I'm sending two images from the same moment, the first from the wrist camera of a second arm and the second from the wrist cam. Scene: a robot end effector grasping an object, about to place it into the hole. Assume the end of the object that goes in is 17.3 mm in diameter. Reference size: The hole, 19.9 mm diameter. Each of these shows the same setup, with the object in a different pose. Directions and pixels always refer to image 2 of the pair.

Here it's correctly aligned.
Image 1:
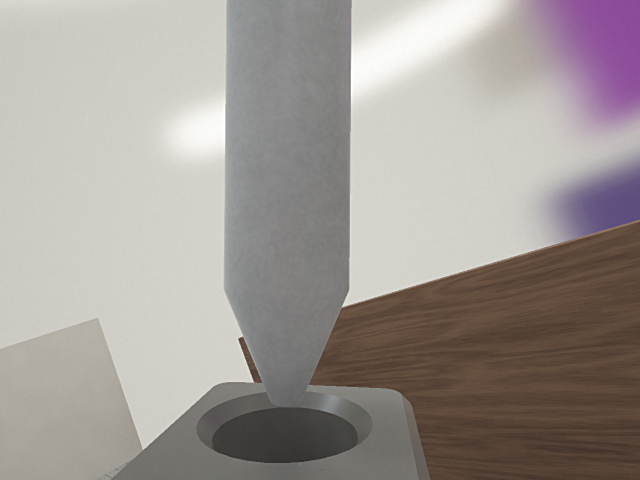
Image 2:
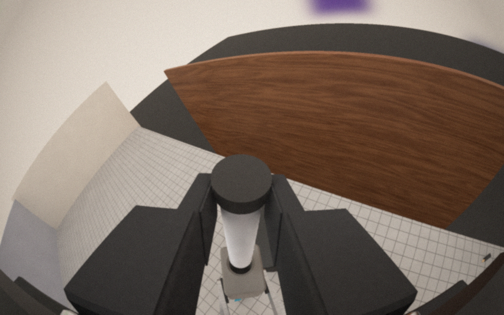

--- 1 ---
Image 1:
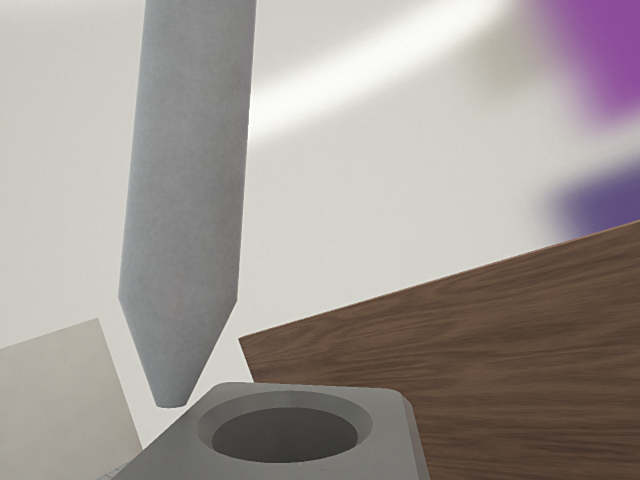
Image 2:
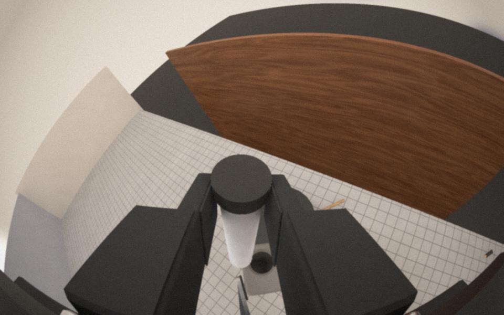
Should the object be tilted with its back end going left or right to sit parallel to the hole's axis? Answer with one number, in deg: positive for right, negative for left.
-1
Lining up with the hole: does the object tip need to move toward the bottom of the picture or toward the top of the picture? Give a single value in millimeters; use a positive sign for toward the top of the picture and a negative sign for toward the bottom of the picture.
+0.1
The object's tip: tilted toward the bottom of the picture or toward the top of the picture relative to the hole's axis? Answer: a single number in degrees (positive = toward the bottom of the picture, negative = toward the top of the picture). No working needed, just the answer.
+6
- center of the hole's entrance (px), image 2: (262, 262)

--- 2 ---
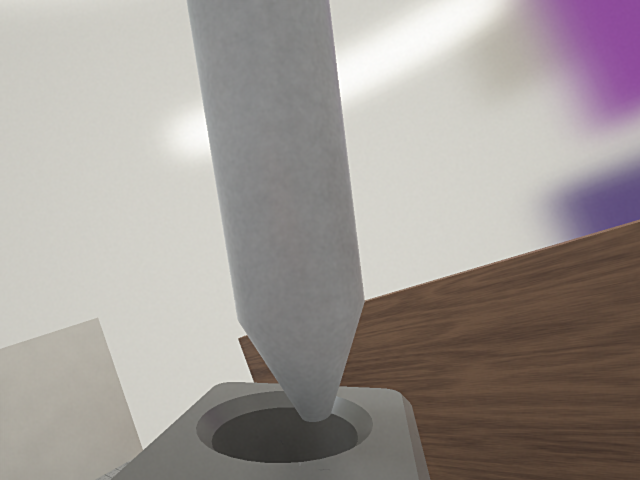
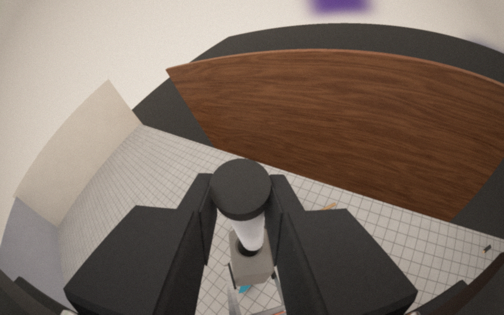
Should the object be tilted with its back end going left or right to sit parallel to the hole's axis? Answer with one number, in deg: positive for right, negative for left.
+4
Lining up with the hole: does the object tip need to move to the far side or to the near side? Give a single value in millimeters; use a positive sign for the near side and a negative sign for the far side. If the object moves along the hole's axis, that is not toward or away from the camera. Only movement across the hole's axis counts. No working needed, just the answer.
+2.4
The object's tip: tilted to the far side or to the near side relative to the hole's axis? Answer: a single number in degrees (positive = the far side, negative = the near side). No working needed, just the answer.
+10
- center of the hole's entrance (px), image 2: (248, 245)

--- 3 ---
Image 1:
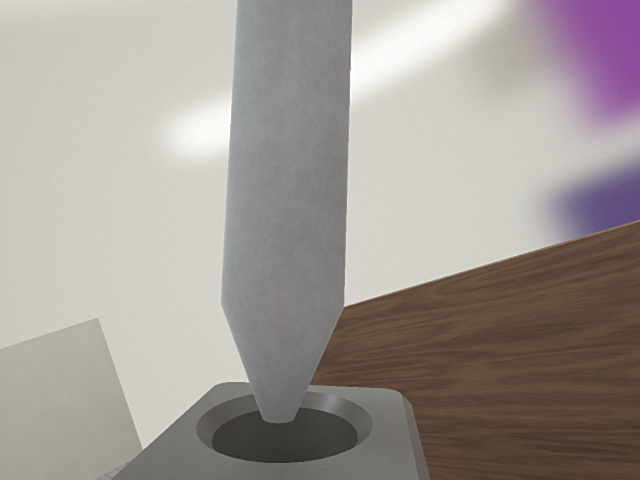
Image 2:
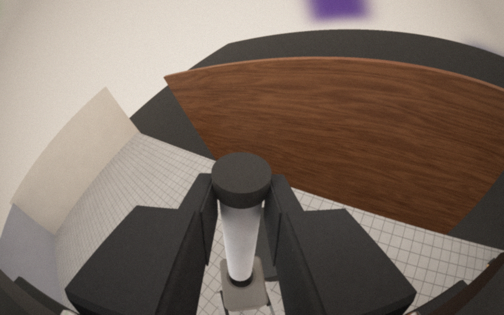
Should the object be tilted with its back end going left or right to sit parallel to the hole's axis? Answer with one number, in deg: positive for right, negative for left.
0
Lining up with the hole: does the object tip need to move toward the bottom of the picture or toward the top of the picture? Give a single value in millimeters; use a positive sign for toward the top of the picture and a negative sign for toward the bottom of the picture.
+0.6
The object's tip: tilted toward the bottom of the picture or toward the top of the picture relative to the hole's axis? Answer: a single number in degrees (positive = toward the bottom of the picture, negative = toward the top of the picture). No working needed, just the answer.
+5
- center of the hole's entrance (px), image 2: (241, 275)

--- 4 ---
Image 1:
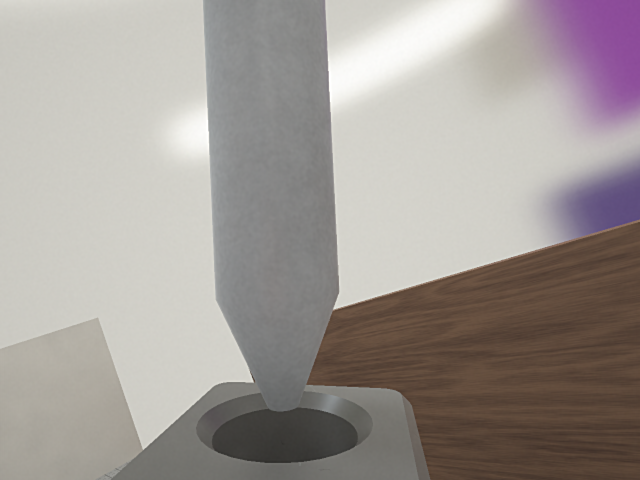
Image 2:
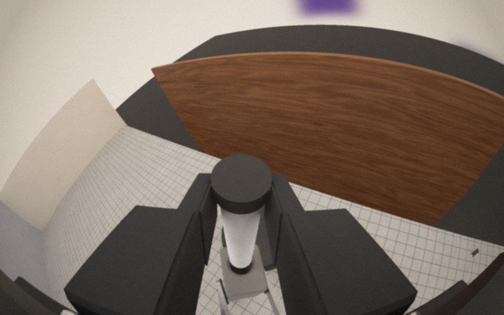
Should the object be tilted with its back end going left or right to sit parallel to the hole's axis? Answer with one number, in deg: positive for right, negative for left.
+3
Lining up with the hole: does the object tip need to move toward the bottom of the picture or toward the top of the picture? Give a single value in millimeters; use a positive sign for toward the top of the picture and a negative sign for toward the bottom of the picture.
-0.5
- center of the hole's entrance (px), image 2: (241, 263)
